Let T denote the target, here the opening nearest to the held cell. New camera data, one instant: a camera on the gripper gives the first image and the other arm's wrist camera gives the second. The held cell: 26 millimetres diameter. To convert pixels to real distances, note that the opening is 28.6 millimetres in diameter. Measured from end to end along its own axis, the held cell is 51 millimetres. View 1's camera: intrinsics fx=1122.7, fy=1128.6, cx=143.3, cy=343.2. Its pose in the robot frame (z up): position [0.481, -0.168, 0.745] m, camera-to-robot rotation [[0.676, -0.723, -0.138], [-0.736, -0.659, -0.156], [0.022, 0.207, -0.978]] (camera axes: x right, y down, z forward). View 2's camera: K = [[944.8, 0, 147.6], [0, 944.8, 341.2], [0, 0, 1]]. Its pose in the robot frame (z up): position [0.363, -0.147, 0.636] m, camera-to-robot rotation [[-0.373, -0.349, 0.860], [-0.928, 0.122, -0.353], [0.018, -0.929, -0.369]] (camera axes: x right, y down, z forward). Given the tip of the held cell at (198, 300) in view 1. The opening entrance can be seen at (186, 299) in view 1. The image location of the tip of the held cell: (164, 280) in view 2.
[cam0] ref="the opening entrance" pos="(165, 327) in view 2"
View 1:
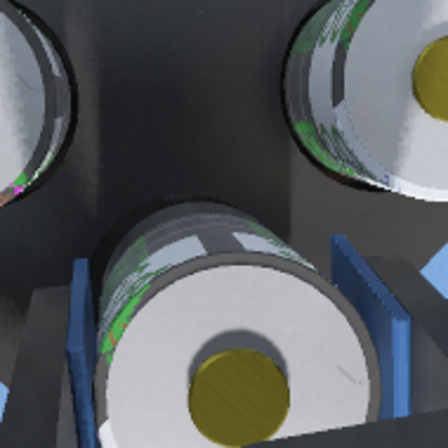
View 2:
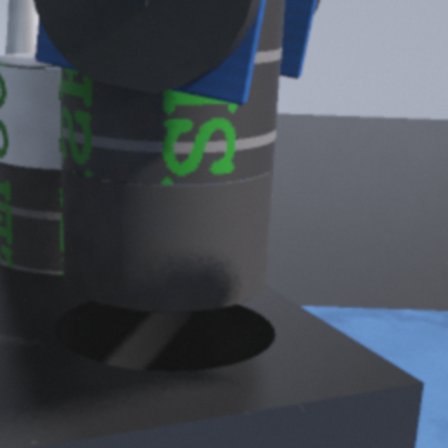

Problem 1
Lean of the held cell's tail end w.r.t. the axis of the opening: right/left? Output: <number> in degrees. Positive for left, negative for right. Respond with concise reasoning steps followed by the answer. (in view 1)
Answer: Leading end at (198, 300)
50 mm back along its center line: (237, 396)
If it were straight, that would be at (237, 396)
The difference has a component of 0.0 px left
At about 11.22 px/mm, that's 0.0 / 11.22 = 0.0 mm
Its tail end leans asin(0.0 / 50) = 0° that way
Answer: 0

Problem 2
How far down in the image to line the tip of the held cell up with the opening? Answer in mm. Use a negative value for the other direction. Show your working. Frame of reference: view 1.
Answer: Leading end at (198, 300), opening at (186, 299)
Gap along the axis ≈ 6.0 mm
Pushed straight in, it lands at (195, 293)
Its miss has a component of 6.0 px up in the image
Scale that way ≈ 7.2 px/mm
Offset = 6.0 / 7.2 = 0.8 mm
Answer: 0.8
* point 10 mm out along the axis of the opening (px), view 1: (191, 312)
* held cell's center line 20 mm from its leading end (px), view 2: (168, 122)
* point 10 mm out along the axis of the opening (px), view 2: (166, 253)
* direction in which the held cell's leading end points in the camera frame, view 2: [-0.02, 0.93, 0.37]
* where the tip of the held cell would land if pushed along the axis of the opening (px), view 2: (163, 323)
